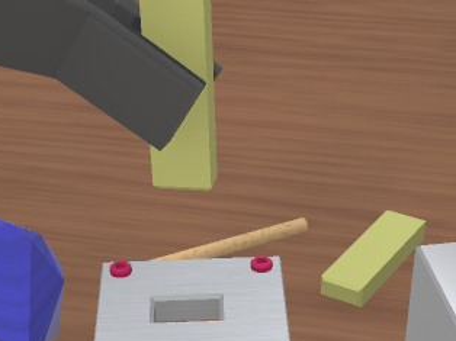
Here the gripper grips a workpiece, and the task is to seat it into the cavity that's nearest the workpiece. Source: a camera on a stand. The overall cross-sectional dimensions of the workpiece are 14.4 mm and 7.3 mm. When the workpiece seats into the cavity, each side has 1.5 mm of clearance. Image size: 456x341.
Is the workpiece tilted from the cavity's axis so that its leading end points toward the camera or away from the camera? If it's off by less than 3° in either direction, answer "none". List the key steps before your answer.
Leading end at (185, 185)
30 mm back along its center line: (178, 59)
If it were straight, that would be at (179, 64)
The difference has a component of 6.2 px away from the camera
At about 1.79 px/mm, that's 6.2 / 1.79 = 3.5 mm
Its rear end leans asin(3.5 / 30) = 7° that way, so its leading end points toward the camera
Final answer: toward
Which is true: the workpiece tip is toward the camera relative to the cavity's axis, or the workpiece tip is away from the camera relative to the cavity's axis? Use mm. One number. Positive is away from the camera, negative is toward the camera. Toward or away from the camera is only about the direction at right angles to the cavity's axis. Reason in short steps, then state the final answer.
Leading end at (185, 185), cavity at (186, 307)
Gap along the axis ≈ 34.5 mm
Pushed straight in, it lands at (192, 302)
Its miss has a component of 5.5 px away from the camera
Scale that way ≈ 2.18 px/mm
Offset = 5.5 / 2.18 = 2.5 mm
Final answer: 2.5
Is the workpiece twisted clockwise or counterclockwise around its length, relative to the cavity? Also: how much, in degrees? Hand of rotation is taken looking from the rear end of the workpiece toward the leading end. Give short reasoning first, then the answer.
Across its leading end, its midline runs from (161, 184) to (210, 186)
Matched to the cavity, that would run from (160, 186) to (210, 184)
So it's rolled about 13° clockwise
Final answer: clockwise, 13°
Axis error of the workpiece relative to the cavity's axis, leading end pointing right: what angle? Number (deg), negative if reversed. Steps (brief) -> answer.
Leading end at (185, 185)
30 mm back along its center line: (178, 59)
If it were straight, that would be at (179, 64)
The difference has a component of 0.0 px left
At about 4.43 px/mm, that's 0.0 / 4.43 = 0.0 mm
Its rear end leans asin(0.0 / 30) = 0° that way
Final answer: 0
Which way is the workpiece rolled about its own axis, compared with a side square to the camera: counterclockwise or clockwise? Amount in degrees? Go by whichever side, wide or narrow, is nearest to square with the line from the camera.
clockwise, 14°
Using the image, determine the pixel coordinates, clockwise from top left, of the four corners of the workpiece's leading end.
(163, 179), (212, 182), (208, 190), (158, 188)
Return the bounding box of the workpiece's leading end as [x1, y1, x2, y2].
[158, 179, 212, 190]
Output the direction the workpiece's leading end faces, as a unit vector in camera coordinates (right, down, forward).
[0.03, 0.81, 0.58]
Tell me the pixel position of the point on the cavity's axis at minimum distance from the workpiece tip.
(179, 190)
